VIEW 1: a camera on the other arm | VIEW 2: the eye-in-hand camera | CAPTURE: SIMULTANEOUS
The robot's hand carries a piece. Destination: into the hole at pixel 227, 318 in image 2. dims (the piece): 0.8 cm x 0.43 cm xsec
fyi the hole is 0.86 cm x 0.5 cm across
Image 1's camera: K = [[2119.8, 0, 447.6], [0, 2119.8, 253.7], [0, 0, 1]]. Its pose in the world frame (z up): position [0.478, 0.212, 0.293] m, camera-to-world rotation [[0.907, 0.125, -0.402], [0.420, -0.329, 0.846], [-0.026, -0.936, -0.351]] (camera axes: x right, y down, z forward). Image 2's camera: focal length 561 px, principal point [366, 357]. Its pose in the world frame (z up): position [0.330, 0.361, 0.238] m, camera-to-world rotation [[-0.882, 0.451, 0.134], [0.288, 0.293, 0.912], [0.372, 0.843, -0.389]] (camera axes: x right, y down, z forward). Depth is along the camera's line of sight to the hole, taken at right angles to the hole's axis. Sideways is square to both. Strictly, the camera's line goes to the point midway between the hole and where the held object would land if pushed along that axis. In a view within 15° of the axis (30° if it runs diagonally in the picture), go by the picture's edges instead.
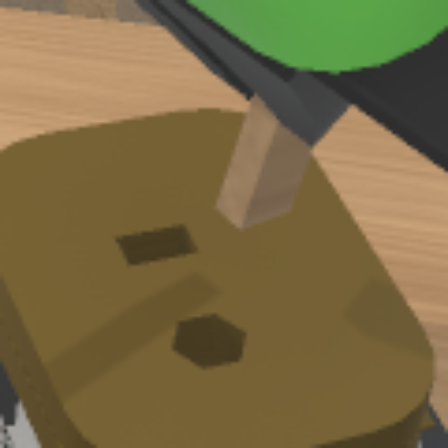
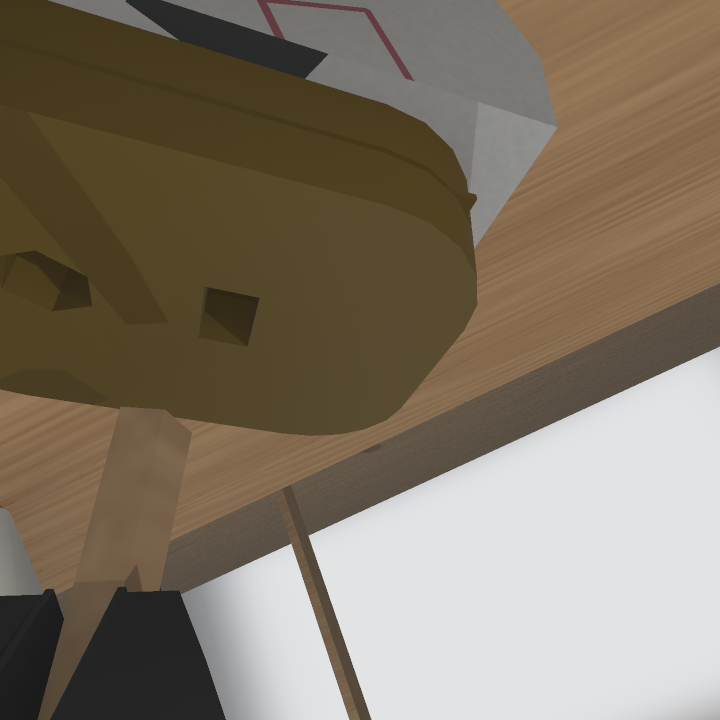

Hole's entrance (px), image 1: [157, 245]
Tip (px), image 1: [253, 209]
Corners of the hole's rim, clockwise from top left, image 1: [114, 237], [184, 224], [199, 252], [129, 266]
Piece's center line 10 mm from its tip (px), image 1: [276, 141]
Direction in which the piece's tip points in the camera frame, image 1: [-0.32, 0.75, 0.58]
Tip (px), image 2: [158, 420]
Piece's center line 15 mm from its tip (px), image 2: [121, 579]
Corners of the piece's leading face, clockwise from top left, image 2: [120, 406], [164, 409], [192, 432], [152, 430]
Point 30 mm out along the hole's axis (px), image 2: [158, 672]
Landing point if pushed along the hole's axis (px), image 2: [173, 357]
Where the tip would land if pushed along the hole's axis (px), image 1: [245, 257]

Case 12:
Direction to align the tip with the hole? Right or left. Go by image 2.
Right

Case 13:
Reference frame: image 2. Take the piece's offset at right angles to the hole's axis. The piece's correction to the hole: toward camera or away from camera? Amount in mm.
Toward camera, 9.4 mm.

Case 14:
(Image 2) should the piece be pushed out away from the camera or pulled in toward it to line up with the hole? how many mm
pulled in toward the camera, 9.4 mm

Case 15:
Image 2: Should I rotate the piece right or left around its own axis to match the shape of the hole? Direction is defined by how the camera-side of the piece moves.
Right

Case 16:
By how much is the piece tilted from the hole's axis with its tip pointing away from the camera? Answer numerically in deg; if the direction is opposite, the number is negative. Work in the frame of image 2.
-10

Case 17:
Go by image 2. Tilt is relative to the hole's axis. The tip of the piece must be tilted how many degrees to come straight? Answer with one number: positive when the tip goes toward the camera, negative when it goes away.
-10°
